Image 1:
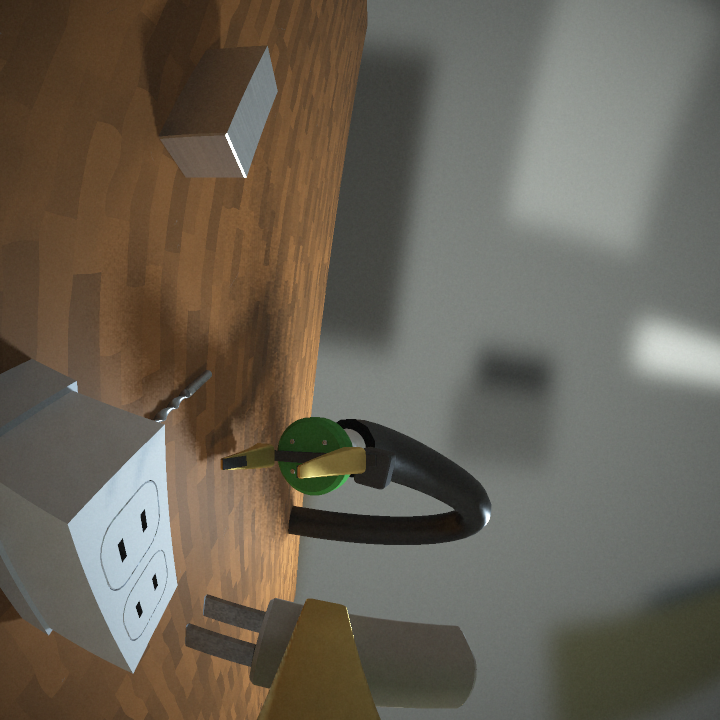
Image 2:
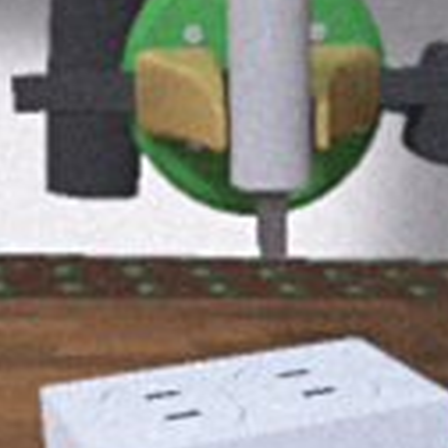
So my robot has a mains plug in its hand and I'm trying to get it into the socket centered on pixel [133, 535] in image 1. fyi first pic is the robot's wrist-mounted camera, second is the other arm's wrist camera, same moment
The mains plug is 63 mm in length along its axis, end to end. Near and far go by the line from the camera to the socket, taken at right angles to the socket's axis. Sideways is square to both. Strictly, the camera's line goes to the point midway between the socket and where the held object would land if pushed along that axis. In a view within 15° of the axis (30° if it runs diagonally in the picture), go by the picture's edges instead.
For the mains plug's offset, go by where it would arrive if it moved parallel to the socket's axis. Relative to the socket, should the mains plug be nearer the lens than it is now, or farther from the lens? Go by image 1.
Farther
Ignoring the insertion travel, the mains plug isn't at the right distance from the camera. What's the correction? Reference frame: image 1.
Move it farther from the camera.
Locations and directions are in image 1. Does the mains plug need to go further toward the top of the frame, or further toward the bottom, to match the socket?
Further toward the top
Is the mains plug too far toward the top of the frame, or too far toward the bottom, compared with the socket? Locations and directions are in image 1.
Too far toward the bottom
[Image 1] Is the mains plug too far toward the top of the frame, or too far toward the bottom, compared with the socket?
Too far toward the bottom
